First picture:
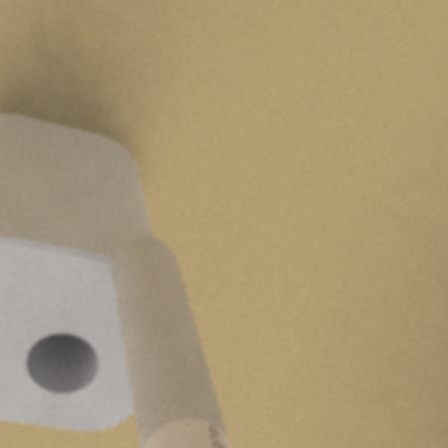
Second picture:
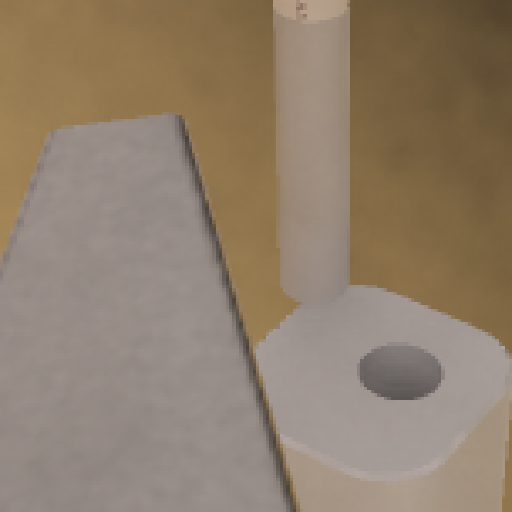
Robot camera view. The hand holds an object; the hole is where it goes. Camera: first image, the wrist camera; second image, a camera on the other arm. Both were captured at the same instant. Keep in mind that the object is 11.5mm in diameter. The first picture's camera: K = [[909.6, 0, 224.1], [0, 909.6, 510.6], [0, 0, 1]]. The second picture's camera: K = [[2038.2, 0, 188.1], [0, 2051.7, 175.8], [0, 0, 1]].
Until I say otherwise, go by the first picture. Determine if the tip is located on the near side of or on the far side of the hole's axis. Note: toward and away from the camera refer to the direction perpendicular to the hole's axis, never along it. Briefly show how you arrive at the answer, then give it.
The first picture: tip at (143, 266), hole at (62, 364)
The second picture: tip at (314, 285), hole at (400, 371)
Let g be the gap along the axis, d the offset away from the first picture's camera, and s the offset to the right in the first picture
s ≈ 16.1 mm
In the first picture it looks -16.3 mm out along the axis: 0.56 g + 0.83 d - 0.07 s = -16.3
In the second picture it looks 13.2 mm out along the axis: 0.75 g - 0.14 d + 0.64 s = 13.2
Solving: g = 0.4 mm, d = -18.5 mm
=> near side
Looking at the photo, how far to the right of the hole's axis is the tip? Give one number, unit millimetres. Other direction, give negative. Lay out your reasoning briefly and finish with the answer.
Tip at (143, 266), hole at (62, 364)
Gap along the axis ≈ 0.3 mm
Pushed straight in, it lands at (143, 265)
Its miss has a component of 91.1 px right
Scale that way ≈ 5.65 px/mm
Offset = 91.1 / 5.65 = 16.1 mm
=> 16.1
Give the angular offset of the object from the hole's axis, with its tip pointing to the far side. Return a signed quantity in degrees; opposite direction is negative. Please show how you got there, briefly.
If it were straight, the object would be seen about 28° from end-on
It's seen about 27° from end-on
Its tail end leans 28 - 27 = 1° to the near side, so its tip points to the far side
=> 1
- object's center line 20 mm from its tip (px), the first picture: (157, 325)
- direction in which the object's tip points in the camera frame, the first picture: [-0.17, -0.66, 0.73]
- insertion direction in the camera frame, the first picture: [-0.15, -0.68, 0.72]
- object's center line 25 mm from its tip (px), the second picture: (313, 157)
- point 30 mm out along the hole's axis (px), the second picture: (407, 216)
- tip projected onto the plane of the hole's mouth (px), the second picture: (314, 286)
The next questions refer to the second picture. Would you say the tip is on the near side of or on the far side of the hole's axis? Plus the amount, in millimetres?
far side, 20.2 mm
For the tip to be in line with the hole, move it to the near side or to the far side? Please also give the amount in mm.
near side, 20.2 mm
